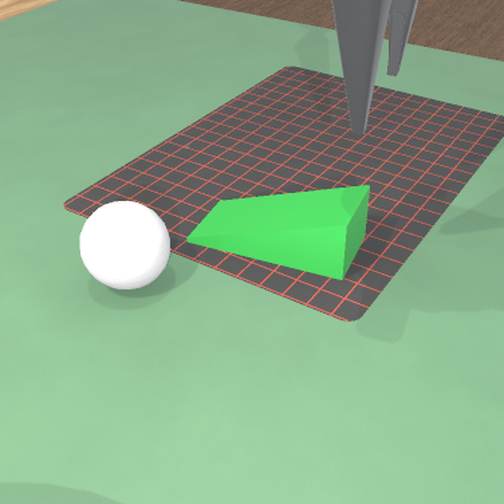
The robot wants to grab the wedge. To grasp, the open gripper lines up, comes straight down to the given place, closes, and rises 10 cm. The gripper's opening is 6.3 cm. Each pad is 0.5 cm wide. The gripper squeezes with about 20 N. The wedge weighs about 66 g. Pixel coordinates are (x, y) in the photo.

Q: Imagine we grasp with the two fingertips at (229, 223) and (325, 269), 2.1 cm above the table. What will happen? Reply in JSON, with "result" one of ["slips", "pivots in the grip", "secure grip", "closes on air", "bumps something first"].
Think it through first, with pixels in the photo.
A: Way in: clear.
Between the pads: nothing. They close 0.6 cm to the side of it.
Answer: {"result": "closes on air"}
